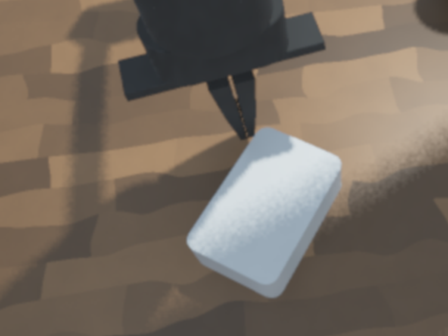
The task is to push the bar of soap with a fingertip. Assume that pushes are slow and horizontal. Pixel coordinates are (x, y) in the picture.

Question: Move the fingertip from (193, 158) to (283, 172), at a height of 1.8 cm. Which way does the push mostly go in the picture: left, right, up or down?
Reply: right

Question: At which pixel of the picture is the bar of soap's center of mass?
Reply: (269, 209)

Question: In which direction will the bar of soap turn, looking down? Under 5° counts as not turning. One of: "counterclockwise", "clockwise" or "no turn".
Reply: clockwise
